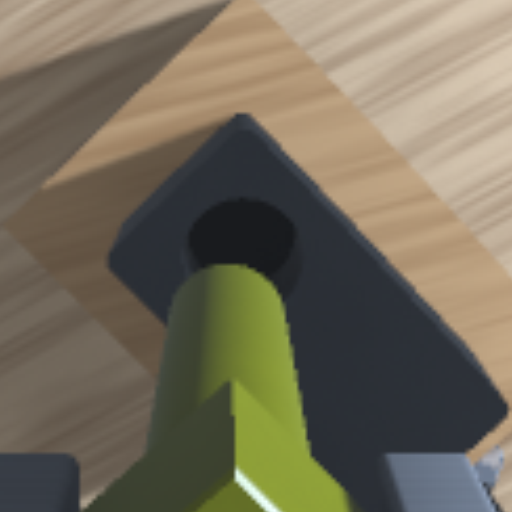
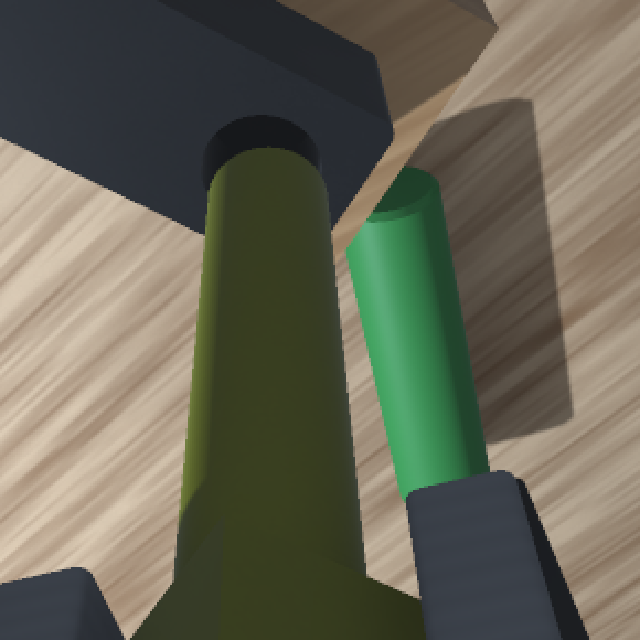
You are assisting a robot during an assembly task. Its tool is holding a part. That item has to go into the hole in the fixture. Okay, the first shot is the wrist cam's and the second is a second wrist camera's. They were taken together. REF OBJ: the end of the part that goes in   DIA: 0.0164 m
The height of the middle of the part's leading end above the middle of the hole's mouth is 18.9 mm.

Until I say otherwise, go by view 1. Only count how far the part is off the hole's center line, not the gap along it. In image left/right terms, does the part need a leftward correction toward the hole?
No

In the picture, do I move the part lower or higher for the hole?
Move it higher in the picture.

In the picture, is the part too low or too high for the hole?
It's too low in the picture.
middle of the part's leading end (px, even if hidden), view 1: (226, 318)
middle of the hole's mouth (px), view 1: (243, 257)
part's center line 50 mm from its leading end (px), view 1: (226, 434)
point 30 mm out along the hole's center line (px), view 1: (246, 302)
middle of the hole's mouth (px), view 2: (261, 170)
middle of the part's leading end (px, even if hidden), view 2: (268, 196)
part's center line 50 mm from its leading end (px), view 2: (269, 437)
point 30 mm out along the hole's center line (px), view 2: (260, 273)
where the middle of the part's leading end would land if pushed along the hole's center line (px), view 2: (267, 137)
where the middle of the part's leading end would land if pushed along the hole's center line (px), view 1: (226, 289)
